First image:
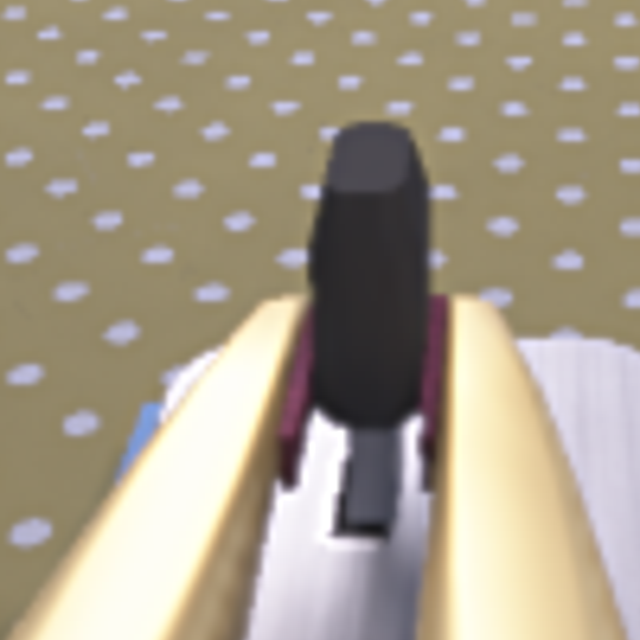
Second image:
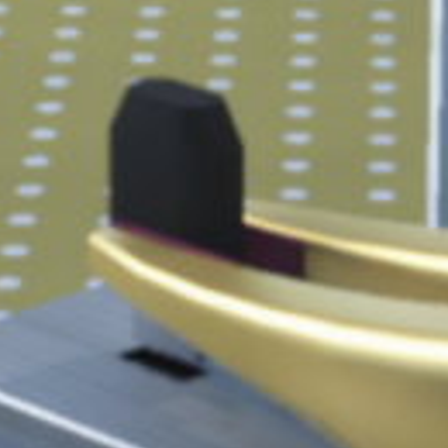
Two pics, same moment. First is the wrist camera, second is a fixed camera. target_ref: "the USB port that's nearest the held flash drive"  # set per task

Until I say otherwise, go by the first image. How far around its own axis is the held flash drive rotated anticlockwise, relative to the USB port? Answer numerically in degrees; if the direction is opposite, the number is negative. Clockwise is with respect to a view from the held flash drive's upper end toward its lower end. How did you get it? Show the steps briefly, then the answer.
Across its lower end, its midline runs from [356, 482] to [403, 482]
Matched to the USB port, that would run from [356, 482] to [403, 482]
So it's rolled about 0°
So: 0

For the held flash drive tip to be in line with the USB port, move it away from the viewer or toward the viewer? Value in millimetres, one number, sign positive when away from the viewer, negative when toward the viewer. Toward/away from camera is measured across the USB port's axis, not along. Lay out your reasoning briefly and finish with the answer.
The first image: lower end at [379, 482], USB port at [360, 495]
The second image: lower end at [176, 347], USB port at [163, 364]
Let g be the gap along the axis, d the offset away from the first image's camera, and s the offset to the right in the first image
s ≈ 1.8 mm
In the first image it looks 1.0 mm out along the axis: 0.79 g + 0.61 d = 1.0
In the second image it looks 1.7 mm across the axis (right is positive): -0.77 d + 0.64 s = 1.7
Solving: g = 1.8 mm, d = -0.7 mm
So: 0.7
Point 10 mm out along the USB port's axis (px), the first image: [357, 405]
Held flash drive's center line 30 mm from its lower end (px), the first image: [370, 198]
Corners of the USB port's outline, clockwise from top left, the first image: [341, 453], [392, 453], [381, 540], [326, 540]
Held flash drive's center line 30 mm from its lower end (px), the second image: [175, 124]
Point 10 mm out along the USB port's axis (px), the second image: [162, 290]
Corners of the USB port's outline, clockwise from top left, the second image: [114, 356], [143, 345], [212, 371], [183, 382]
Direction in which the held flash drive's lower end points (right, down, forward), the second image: [-0.03, 0.93, 0.36]
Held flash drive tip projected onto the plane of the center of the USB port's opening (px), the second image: [176, 361]
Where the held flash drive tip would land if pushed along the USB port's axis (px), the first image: [380, 499]
